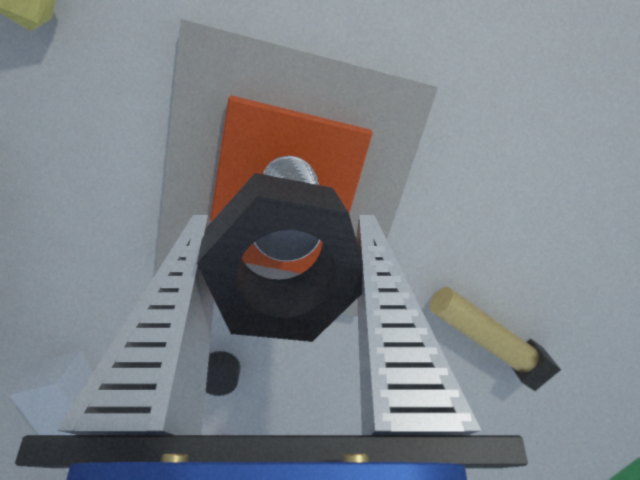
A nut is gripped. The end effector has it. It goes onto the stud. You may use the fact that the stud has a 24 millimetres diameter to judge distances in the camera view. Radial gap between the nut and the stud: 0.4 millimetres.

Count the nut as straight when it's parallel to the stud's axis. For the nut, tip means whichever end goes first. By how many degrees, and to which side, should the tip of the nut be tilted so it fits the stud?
7° to the right
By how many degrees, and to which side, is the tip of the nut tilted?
7° to the left
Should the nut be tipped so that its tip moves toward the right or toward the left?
Its tip should move toward the right.
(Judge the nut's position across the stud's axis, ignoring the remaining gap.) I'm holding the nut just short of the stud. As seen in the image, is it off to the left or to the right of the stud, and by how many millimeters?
To the left, 1.4 mm
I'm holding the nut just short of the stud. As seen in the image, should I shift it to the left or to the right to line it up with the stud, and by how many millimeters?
To the right, 1.4 mm
